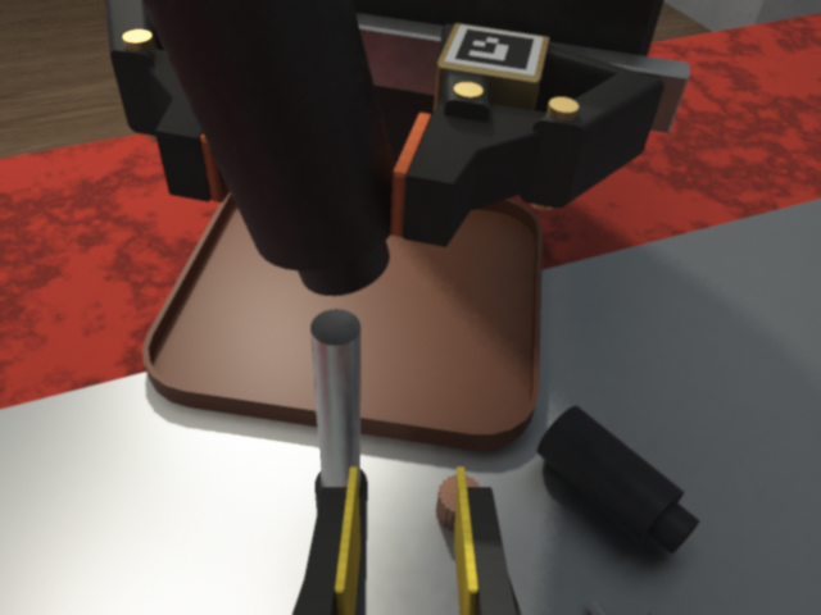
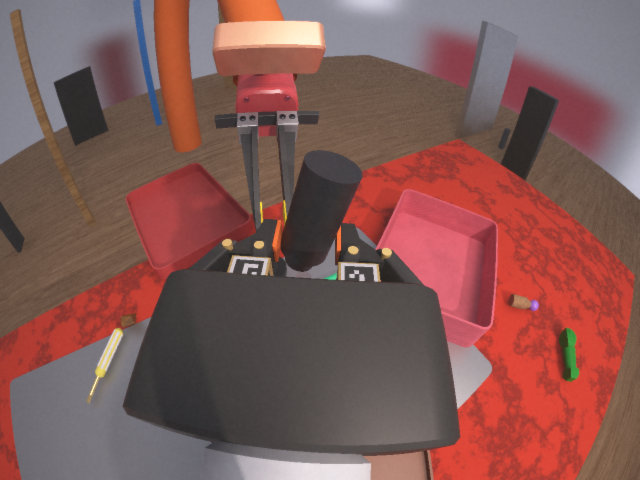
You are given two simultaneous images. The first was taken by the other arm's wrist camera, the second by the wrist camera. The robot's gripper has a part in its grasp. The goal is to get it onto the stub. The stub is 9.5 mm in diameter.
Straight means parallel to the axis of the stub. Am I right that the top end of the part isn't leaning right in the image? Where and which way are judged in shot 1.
Yes
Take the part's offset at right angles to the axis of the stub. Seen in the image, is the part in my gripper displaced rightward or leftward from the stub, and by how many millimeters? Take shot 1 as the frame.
Rightward, 2.0 mm
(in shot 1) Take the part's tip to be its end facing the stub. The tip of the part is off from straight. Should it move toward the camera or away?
away
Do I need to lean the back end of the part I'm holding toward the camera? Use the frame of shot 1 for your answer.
Yes.
